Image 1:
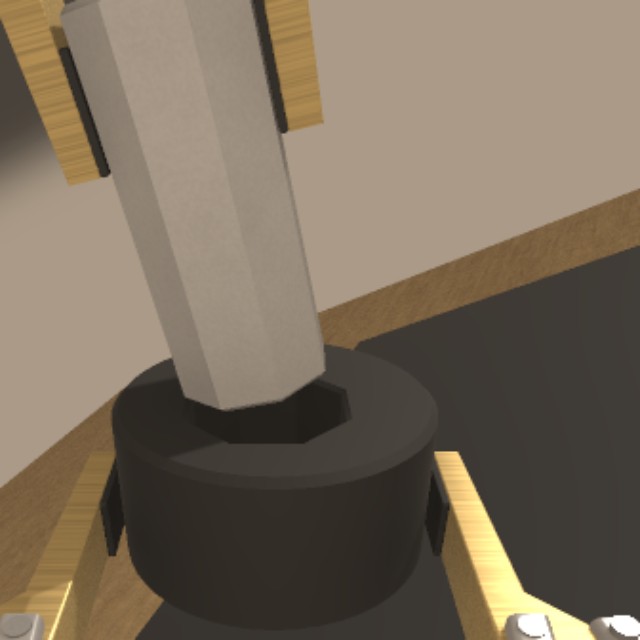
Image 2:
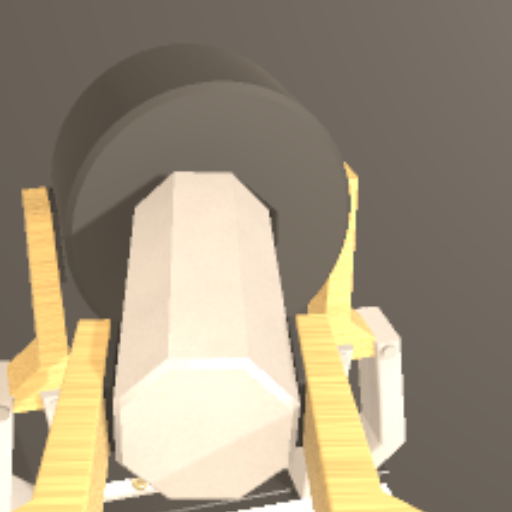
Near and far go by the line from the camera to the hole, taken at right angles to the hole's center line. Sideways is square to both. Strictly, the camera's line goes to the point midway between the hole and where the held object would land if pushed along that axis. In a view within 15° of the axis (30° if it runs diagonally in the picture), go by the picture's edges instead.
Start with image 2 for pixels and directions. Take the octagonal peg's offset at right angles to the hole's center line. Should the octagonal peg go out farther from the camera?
Yes
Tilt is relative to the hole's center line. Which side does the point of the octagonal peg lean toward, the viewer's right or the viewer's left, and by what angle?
The viewer's right, 12°
